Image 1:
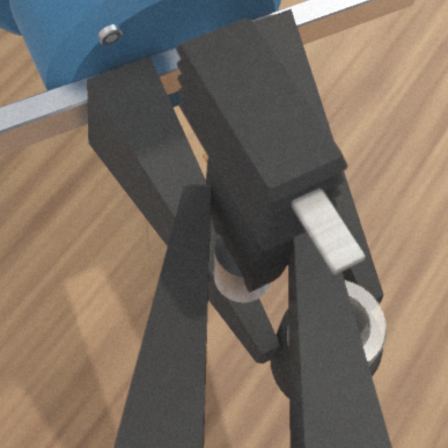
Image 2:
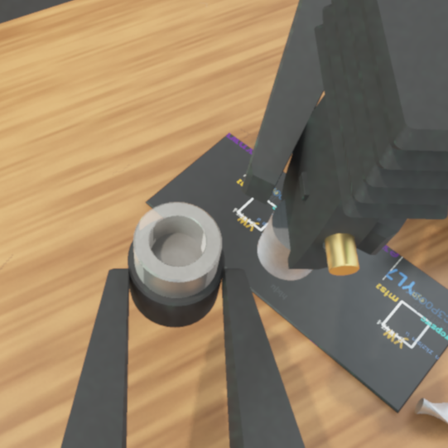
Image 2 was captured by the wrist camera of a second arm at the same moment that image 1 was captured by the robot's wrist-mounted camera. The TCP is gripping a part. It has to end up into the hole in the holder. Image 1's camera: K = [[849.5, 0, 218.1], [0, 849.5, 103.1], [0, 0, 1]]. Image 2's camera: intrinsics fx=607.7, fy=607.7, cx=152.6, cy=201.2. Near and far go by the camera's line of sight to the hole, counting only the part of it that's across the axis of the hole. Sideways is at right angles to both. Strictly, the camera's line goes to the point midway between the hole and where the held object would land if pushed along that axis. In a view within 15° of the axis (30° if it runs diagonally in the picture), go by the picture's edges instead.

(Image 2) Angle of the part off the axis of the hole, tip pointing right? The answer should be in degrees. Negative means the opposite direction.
-4
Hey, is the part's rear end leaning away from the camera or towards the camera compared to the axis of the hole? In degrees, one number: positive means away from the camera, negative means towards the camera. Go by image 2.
-1
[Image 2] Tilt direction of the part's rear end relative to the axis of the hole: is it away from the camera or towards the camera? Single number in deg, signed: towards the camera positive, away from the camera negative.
1
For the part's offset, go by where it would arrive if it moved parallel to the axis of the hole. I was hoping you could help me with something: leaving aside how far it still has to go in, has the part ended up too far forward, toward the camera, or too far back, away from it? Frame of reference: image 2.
forward
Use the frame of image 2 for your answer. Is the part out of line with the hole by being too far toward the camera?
Yes
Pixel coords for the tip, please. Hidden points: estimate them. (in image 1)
[242, 276]
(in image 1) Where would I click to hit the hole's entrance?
[340, 322]
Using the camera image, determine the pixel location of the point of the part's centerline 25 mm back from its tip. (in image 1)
[248, 207]
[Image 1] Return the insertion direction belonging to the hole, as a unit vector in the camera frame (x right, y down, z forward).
[-0.08, 0.56, 0.83]
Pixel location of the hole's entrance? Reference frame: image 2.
[177, 239]
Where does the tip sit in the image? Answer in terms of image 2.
[286, 253]
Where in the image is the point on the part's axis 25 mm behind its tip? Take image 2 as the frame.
[334, 178]
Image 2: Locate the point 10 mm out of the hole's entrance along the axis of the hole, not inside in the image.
[179, 215]
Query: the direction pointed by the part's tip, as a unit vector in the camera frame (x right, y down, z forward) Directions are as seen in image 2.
[-0.05, 0.46, 0.89]
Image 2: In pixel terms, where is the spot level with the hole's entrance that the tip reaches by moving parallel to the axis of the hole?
[269, 290]
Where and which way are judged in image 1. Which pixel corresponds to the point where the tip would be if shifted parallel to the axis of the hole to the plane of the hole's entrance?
[233, 310]
